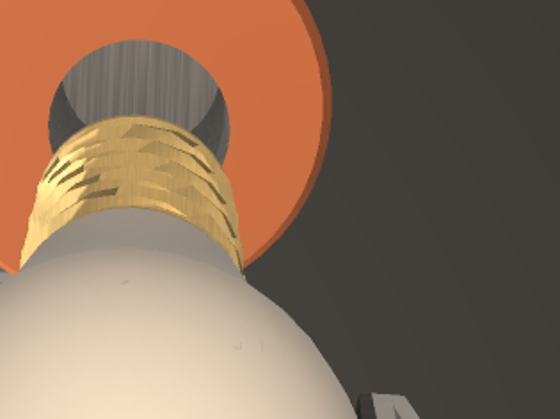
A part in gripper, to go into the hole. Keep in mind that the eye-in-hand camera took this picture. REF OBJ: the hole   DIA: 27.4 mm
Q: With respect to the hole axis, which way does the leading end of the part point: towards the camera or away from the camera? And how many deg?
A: 2 degrees towards
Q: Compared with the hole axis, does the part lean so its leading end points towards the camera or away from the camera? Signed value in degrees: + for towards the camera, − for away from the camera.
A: 2
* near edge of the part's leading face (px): (137, 117)
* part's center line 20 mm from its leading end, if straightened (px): (131, 285)
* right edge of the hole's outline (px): (229, 132)
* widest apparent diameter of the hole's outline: 182 px
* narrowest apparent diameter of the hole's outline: 175 px
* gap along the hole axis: 25.2 mm
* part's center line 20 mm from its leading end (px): (131, 292)
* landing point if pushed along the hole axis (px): (137, 130)
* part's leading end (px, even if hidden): (134, 205)
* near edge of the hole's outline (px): (141, 39)
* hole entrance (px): (138, 128)
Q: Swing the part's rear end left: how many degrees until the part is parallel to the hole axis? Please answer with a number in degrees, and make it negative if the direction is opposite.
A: 0
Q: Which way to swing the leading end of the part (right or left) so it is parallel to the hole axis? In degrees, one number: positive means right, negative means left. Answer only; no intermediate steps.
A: 0
